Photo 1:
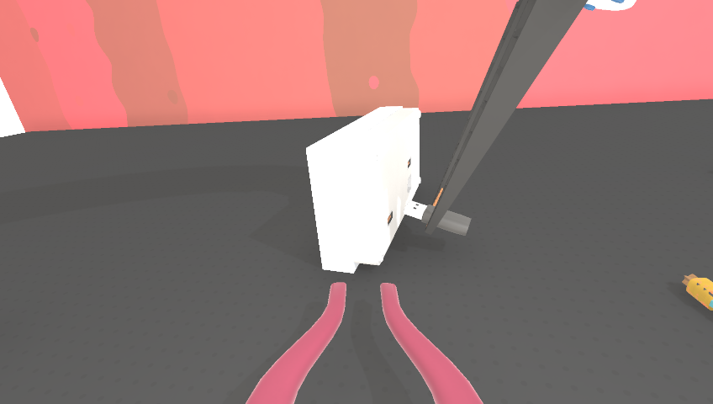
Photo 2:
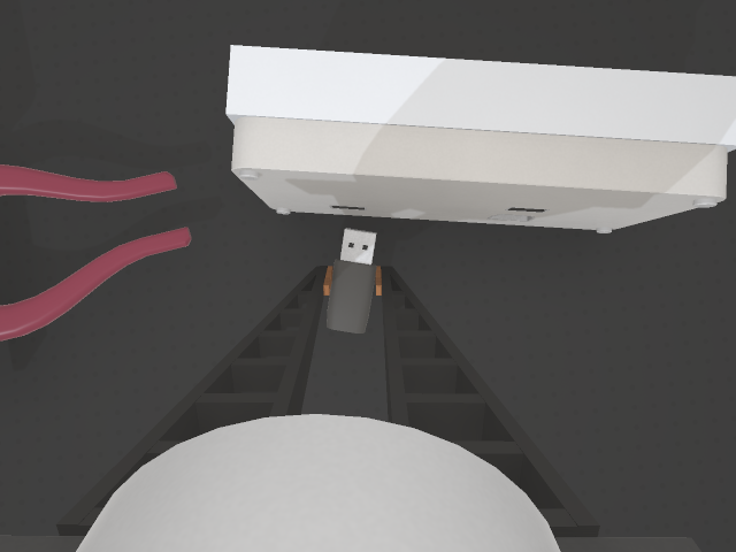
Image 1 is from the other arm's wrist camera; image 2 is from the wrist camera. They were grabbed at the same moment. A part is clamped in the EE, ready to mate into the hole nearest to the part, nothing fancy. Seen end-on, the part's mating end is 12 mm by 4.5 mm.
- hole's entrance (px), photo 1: (390, 218)
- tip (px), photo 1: (406, 206)
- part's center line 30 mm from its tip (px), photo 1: (453, 222)
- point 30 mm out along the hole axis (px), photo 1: (438, 221)
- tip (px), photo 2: (360, 230)
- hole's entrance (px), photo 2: (348, 207)
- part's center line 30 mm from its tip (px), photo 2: (349, 306)
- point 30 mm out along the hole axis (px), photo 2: (343, 284)
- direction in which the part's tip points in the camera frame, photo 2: [0.16, -0.97, -0.19]
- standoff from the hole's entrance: 9.5 mm
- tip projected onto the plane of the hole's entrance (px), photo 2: (362, 205)
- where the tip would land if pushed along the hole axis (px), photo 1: (391, 205)
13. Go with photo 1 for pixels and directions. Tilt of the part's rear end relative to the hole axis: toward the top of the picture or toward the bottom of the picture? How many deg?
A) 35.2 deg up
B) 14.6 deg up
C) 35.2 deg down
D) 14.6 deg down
D
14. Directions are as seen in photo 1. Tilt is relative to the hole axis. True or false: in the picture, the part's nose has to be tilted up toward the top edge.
False
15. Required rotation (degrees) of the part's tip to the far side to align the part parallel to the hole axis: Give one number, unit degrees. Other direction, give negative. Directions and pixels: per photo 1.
+0.7
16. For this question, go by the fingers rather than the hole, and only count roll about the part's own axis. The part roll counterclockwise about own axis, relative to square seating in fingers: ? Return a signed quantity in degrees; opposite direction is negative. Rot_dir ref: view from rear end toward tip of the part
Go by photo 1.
+1.7
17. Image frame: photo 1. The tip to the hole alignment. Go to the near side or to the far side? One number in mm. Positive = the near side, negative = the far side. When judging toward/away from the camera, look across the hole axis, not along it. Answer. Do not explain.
+2.4
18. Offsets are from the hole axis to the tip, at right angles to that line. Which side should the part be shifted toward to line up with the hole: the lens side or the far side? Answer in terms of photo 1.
the lens side
